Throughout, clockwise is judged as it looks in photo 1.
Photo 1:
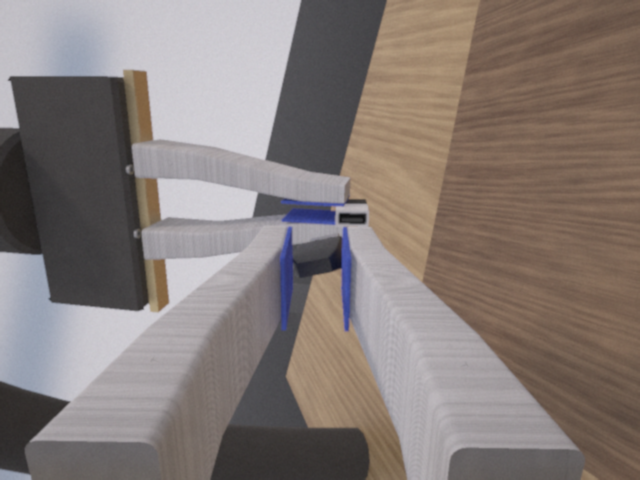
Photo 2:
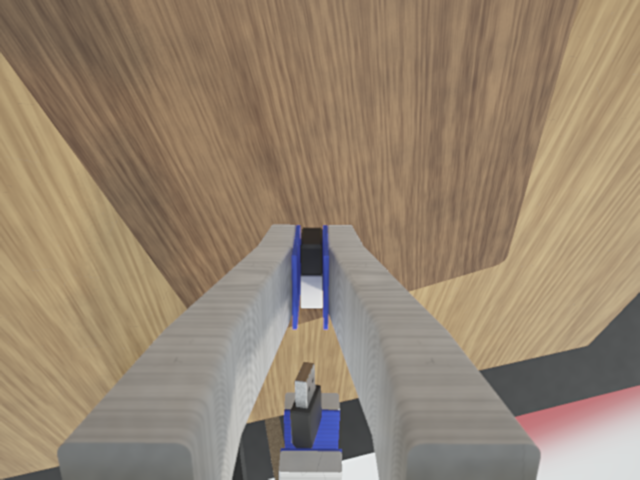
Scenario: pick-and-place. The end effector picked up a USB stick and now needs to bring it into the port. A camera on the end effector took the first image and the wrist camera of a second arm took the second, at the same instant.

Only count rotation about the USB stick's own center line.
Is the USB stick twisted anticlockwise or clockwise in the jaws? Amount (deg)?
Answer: 14.2° anticlockwise
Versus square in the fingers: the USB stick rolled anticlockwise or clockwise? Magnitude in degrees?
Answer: 14.2° anticlockwise
